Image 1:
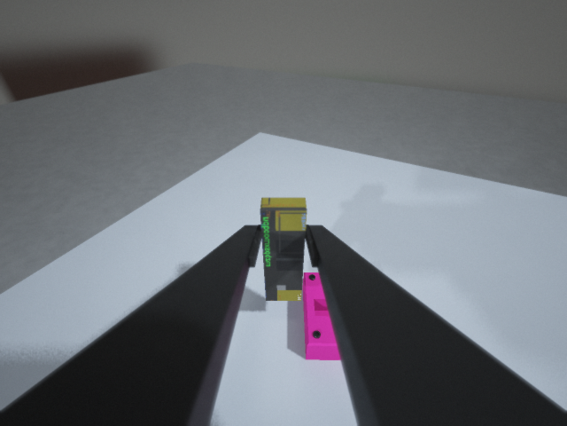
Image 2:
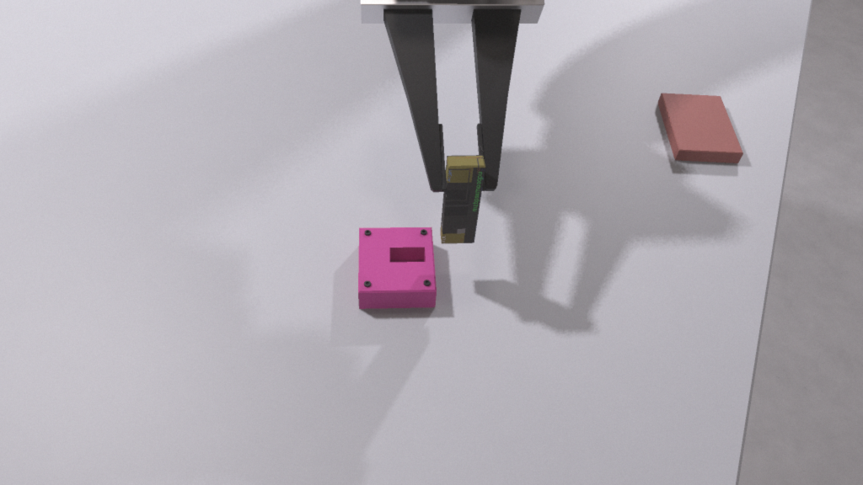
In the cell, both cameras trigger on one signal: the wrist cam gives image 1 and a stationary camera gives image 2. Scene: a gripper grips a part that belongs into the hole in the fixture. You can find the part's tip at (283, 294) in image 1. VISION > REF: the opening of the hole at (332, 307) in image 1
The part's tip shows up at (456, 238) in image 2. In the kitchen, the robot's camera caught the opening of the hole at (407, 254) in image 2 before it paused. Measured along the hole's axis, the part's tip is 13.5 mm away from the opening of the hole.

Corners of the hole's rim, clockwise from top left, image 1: (313, 298), (349, 299), (352, 316), (315, 315)
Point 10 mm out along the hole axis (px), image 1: (334, 297)
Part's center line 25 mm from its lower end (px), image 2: (460, 210)
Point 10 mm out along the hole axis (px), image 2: (407, 244)
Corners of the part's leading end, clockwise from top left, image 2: (441, 233), (471, 233), (472, 242), (442, 243)
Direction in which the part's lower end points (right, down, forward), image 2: [-0.05, 0.64, 0.77]
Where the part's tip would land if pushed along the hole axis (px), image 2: (455, 252)
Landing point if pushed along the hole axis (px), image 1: (283, 308)
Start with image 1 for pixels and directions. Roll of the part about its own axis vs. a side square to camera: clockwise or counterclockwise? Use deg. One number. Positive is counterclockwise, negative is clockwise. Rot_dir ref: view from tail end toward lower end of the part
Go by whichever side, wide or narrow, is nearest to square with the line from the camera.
0.0
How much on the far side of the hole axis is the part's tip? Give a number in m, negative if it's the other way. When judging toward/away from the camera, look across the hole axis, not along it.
-0.0050
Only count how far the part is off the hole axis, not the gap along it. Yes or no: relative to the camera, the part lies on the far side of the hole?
No
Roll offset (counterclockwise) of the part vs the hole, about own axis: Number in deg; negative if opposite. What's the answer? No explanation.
1.2
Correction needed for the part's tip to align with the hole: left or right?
Right
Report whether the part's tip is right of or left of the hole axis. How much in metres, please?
0.0290 m left
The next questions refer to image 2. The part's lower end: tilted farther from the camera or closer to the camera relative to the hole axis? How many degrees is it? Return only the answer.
0.0°
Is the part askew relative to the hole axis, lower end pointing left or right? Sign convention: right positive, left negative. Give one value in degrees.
0.0
